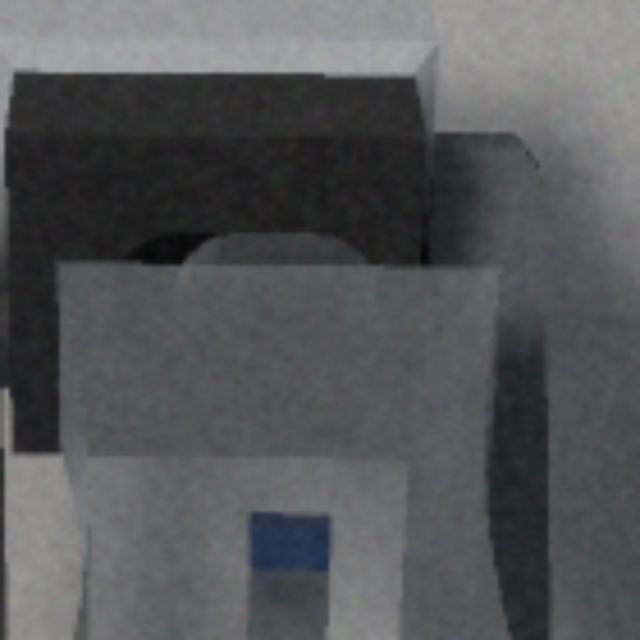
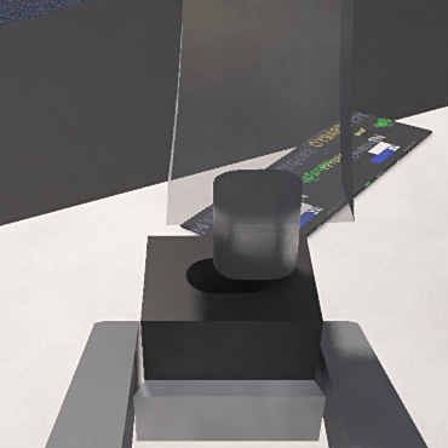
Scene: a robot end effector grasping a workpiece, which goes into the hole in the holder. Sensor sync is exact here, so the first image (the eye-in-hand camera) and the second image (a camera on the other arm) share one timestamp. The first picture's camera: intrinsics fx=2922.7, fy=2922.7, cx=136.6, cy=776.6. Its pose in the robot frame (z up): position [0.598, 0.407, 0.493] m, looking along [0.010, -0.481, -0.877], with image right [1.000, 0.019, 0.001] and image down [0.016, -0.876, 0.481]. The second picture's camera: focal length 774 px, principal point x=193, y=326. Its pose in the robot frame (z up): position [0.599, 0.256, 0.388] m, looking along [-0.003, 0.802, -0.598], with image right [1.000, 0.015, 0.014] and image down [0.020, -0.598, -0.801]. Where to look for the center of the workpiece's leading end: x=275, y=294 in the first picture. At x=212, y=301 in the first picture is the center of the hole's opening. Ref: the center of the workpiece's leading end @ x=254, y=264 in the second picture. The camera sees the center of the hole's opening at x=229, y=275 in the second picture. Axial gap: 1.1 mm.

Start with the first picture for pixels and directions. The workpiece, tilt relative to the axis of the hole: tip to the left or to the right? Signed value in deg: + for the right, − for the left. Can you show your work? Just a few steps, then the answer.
Tip at x=275, y=294
30 mm back along its center line: x=282, y=510
If it were straight, that would be at x=291, y=533
The difference has a component of 7.8 px to the left
At about 20.12 px/mm, that's 7.8 / 20.12 = 0.4 mm
Its back end leans asin(0.4 / 30) = 1° that way, so its tip points to the right
Answer: 1
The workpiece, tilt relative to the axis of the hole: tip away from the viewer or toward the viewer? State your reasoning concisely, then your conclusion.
If it were straight, the workpiece would be seen about 23° from end-on
It's seen about 21° from end-on
Its back end leans 23 - 21 = 2° toward the viewer, so its tip points away from the viewer
Answer: Away
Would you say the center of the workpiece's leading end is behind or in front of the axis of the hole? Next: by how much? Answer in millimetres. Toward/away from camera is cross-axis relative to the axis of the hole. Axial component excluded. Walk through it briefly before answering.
The first picture: tip at x=275, y=294, hole at x=212, y=301
The second picture: tip at x=254, y=264, hole at x=229, y=275
Let g be the gap along the axis, d the offset away from the first picture's camera, and s the offset to the right in the first picture
s ≈ 3.7 mm
In the first picture it looks -0.3 mm out along the axis: 0.39 g + 0.92 d - 0.02 s = -0.3
In the second picture it looks 1.6 mm out along the axis: 0.8 g - 0.59 d + 0.07 s = 1.6
Solving: g = 1.1 mm, d = -0.7 mm
Answer: 0.7 mm in front
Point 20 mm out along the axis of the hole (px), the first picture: x=216, y=451
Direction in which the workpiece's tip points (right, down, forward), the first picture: [0.03, -0.50, 0.87]
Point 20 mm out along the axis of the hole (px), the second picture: x=234, y=146
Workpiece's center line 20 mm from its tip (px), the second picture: x=260, y=132
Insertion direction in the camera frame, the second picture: [0.00, 0.76, 0.65]
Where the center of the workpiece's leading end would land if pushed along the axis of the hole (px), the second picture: x=254, y=271
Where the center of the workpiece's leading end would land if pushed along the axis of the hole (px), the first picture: x=274, y=286
